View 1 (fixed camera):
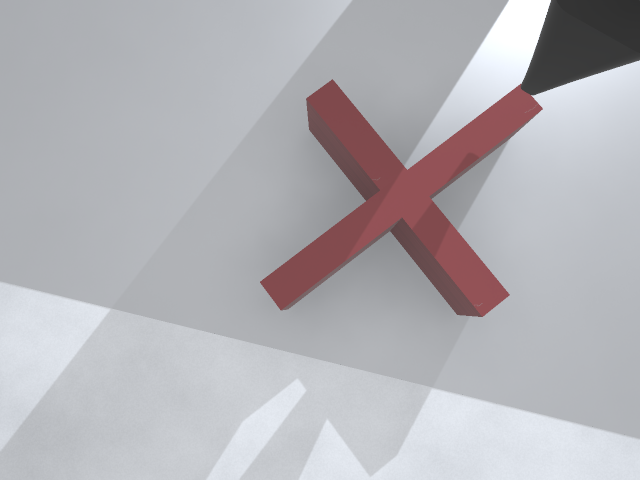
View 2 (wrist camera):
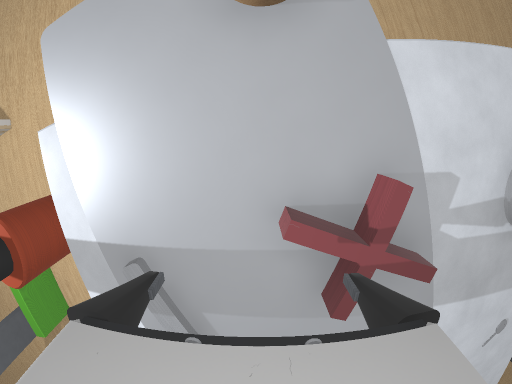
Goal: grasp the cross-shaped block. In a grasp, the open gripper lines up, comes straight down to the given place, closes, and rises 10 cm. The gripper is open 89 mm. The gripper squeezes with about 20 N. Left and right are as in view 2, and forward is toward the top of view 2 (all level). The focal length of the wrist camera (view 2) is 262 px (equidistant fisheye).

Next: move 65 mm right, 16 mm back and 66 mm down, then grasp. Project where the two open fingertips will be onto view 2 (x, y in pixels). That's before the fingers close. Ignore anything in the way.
(282, 252) and (390, 248)

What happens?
A finger hits the cross-shaped block on the way in.

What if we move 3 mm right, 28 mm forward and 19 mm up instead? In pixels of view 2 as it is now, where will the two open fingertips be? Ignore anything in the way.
(149, 238) and (372, 239)

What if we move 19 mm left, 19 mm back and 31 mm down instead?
(155, 276) and (295, 280)
